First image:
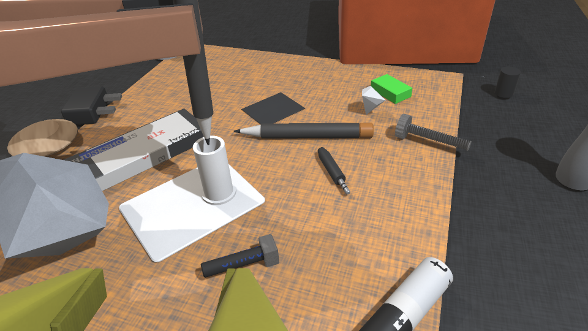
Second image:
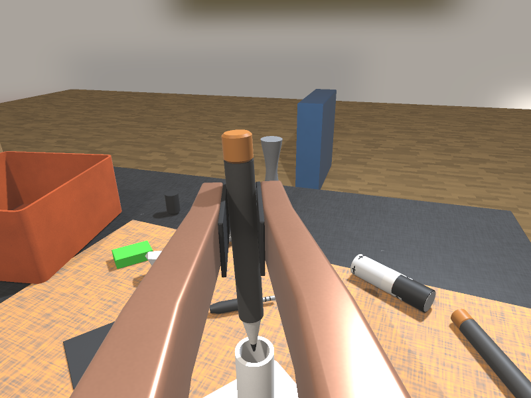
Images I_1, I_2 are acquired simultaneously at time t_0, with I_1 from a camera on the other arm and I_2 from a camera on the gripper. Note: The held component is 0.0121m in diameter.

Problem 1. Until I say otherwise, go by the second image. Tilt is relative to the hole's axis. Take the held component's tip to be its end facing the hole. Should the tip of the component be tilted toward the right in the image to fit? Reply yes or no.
no
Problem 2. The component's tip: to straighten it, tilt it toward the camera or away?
Away, by 2°.
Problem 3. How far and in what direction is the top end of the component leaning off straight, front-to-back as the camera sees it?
2° away from the camera
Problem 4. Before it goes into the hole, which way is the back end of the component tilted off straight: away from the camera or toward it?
The back end is tilted 2° away from the camera.
